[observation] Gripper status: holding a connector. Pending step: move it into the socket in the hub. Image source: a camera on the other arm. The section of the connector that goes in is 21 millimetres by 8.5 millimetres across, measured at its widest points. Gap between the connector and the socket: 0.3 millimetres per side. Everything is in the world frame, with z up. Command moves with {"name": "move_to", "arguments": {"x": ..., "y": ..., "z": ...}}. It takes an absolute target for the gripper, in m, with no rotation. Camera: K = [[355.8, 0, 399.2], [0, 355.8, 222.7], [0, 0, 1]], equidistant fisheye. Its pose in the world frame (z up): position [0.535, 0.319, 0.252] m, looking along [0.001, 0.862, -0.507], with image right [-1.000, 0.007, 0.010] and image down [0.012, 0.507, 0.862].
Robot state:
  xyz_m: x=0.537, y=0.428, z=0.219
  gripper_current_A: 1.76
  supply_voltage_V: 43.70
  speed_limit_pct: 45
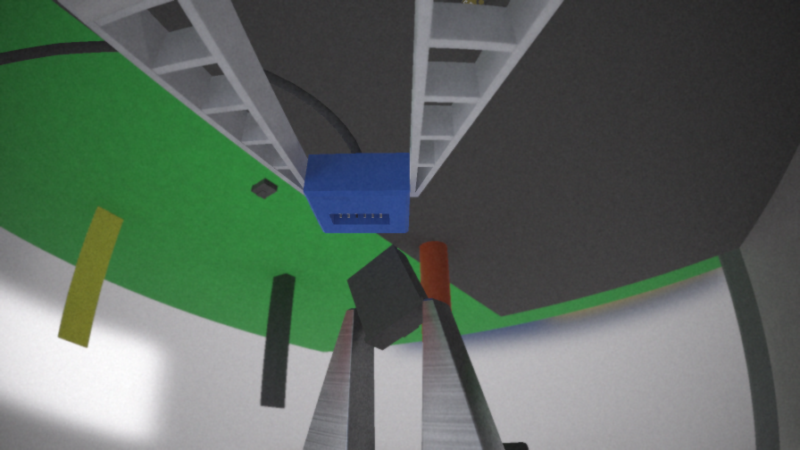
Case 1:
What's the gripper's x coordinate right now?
0.537

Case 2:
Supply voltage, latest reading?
43.70 V

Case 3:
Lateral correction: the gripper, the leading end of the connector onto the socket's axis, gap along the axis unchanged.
{"name": "move_to", "arguments": {"x": 0.543, "y": 0.425, "z": 0.219}}
